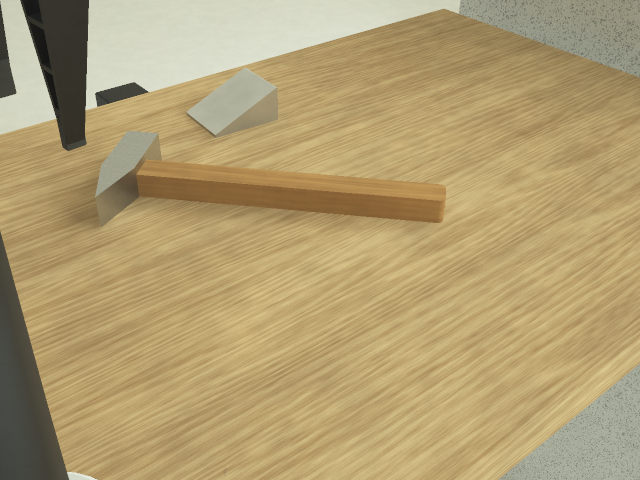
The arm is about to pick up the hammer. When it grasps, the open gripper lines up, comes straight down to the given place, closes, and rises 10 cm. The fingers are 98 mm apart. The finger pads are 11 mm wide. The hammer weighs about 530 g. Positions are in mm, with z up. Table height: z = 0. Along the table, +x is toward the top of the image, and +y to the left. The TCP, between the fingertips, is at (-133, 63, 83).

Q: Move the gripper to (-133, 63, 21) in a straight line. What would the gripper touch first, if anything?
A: Nothing
